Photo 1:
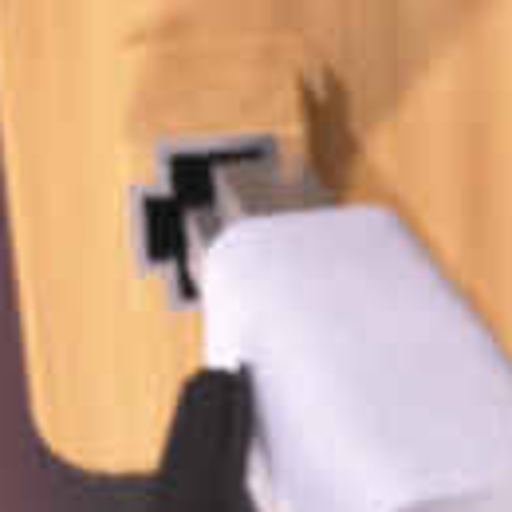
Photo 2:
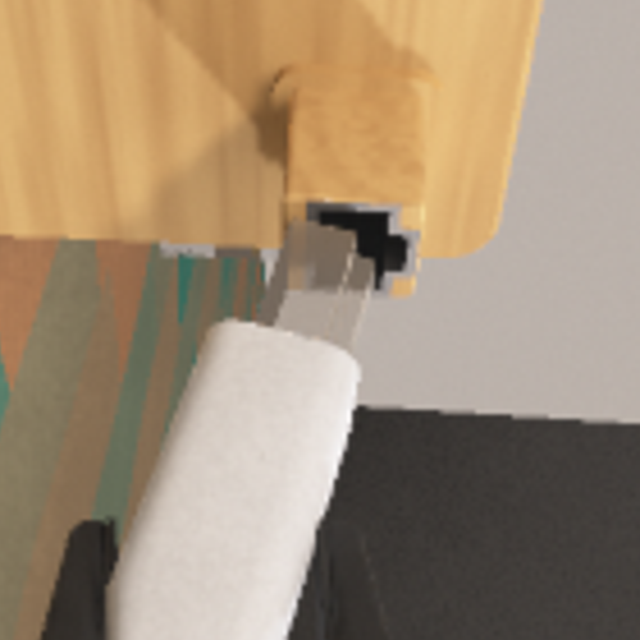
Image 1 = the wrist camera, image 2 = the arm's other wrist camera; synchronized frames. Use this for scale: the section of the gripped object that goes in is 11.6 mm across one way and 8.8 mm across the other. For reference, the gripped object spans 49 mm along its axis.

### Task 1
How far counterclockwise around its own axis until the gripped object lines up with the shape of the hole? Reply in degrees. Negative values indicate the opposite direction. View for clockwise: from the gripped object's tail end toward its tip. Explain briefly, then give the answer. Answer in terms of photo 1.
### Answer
Across its tip, its midline runs from (202, 237) to (316, 224)
Matched to the hole, that would run from (202, 239) to (316, 222)
So it's rolled about 2° clockwise
Answer: 2
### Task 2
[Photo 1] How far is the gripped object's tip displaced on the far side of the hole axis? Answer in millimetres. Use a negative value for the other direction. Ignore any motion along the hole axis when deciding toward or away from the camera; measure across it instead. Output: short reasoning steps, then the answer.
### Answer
Photo 1: tip at (259, 230), hole at (221, 225)
Photo 2: tip at (321, 261), hole at (350, 250)
Let g be the gap along the axis, d the offset away from photo 1's camera, and s the offset to the right in photo 1
s ≈ 2.9 mm
In photo 1 it looks 0.5 mm out along the axis: 0.38 g + 0.92 d - 0.02 s = 0.5
In photo 2 it looks 1.3 mm out along the axis: 0.76 g - 0.65 d - 0.04 s = 1.3
Solving: g = 1.8 mm, d = -0.1 mm
Answer: -0.1
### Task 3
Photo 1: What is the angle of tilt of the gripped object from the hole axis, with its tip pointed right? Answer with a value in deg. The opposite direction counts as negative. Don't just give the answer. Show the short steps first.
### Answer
Tip at (259, 230)
30 mm back along its center line: (369, 415)
If it were straight, that would be at (270, 420)
The difference has a component of 99.8 px right
At about 16.39 px/mm, that's 99.8 / 16.39 = 6.1 mm
Its tail end leans asin(6.1 / 30) = 12° that way, so its tip points left
Answer: -12
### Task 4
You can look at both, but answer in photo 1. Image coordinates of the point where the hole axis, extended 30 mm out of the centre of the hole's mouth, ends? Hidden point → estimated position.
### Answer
(222, 411)
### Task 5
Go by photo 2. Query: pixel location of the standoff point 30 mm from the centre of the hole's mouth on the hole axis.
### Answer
(337, 509)
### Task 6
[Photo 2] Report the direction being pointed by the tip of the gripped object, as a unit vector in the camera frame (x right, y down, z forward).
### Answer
[0.29, -0.79, 0.54]
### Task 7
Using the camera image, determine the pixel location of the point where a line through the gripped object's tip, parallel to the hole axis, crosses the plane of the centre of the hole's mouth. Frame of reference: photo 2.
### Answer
(322, 249)
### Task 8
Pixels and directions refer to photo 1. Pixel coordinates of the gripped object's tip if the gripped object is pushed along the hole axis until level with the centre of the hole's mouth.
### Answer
(259, 222)
